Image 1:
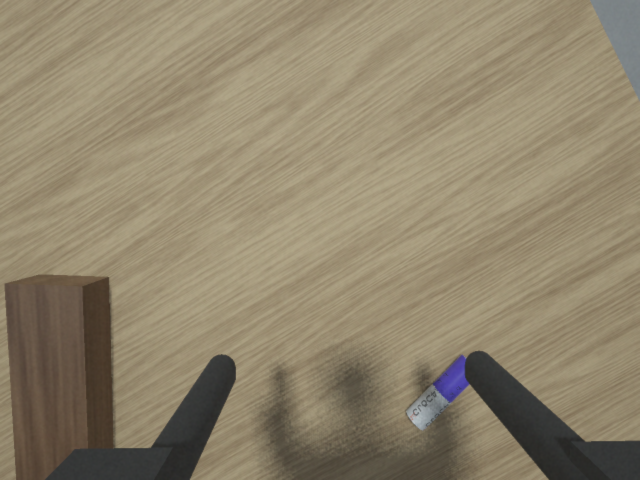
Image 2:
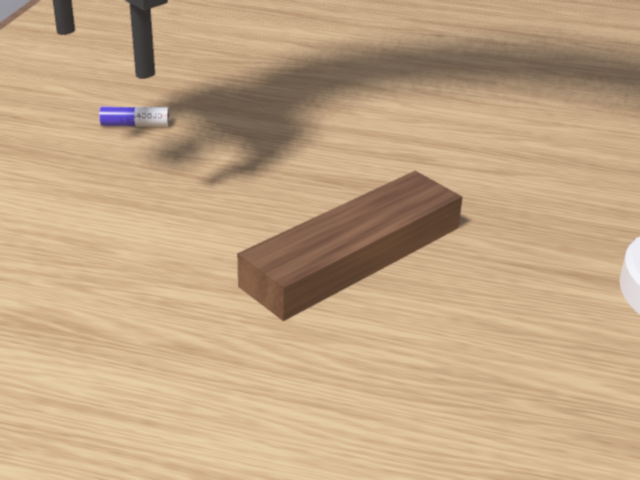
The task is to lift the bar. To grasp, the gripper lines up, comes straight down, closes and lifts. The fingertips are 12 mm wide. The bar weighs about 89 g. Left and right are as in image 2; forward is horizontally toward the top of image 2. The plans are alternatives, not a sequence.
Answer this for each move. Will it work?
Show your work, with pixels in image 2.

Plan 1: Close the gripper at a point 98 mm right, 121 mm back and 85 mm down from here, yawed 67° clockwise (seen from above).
Open fingertips: [223, 323] and [281, 249]
Their height above the table: 13 mm
Way in: a finger hits the bar at [291, 233].
Answer: No.

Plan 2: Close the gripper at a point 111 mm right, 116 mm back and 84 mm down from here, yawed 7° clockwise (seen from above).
Open fingertips: [239, 247] and [316, 312]
Their height above the table: 14 mm
Way in: clear.
The fingers overlap it by 11 mm from their tips.
Width at the pads: 41 mm
Once gripped, the pads press on it about 5° from head-on.
Weight: about 89 g
Center of mass: [354, 240], 63 mm horizontally from the middle of where it's gripped
The pads can hold that.
Answer: Yes.
